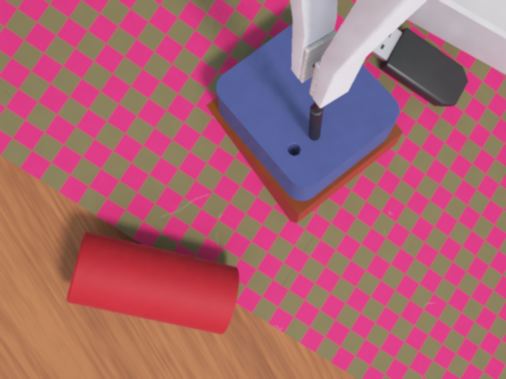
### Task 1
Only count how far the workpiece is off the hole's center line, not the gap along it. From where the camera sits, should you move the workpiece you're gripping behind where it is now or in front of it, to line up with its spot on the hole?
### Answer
In front
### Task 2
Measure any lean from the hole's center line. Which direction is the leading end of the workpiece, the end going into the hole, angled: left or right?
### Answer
right
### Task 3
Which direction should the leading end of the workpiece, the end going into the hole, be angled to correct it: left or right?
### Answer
left
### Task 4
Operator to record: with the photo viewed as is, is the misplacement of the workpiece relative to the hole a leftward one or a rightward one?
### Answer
Rightward
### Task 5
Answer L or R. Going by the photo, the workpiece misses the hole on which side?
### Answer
R
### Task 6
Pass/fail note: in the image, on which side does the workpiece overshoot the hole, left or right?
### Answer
Right
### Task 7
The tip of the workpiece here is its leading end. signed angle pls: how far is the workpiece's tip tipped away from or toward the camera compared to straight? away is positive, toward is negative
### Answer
+4°
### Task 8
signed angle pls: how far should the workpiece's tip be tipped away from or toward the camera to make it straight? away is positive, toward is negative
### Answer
-4°
